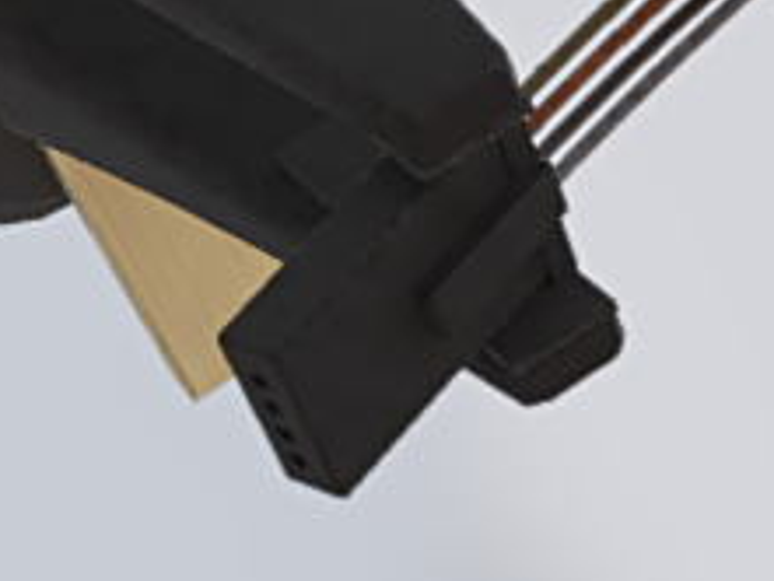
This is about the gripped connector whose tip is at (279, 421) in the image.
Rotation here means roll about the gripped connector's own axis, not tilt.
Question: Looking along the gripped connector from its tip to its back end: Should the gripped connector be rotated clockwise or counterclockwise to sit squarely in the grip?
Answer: Counterclockwise
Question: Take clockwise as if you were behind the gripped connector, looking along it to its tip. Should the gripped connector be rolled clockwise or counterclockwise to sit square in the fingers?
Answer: Clockwise
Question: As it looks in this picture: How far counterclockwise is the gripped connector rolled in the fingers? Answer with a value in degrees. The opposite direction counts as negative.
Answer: -5
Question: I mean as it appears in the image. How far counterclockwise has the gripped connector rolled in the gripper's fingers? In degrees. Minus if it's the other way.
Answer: -5
